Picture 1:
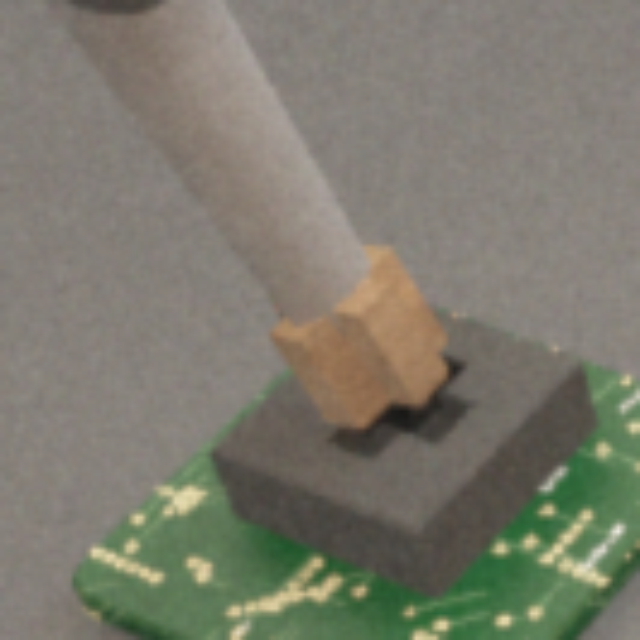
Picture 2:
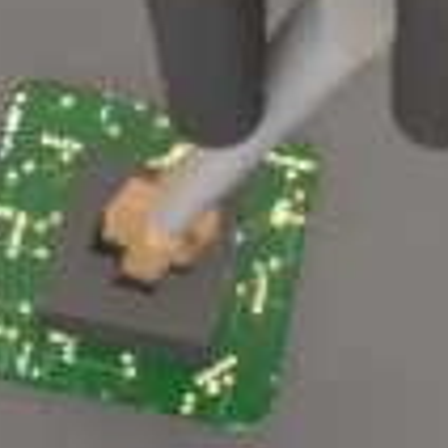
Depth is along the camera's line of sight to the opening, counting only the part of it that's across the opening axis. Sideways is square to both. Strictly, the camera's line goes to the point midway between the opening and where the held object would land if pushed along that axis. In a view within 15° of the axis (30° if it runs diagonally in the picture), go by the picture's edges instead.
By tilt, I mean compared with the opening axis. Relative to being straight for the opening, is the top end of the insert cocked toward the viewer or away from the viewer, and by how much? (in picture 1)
Away from the viewer, 10.0°
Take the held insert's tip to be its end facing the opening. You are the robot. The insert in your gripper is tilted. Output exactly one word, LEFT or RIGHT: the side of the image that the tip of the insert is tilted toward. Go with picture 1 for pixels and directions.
RIGHT
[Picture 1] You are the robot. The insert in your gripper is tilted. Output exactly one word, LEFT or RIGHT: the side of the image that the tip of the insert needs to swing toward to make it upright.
LEFT
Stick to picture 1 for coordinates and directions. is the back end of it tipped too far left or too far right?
left
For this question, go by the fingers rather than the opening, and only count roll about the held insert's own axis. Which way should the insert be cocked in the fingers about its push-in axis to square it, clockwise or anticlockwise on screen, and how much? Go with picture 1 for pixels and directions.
anticlockwise, 11.1°
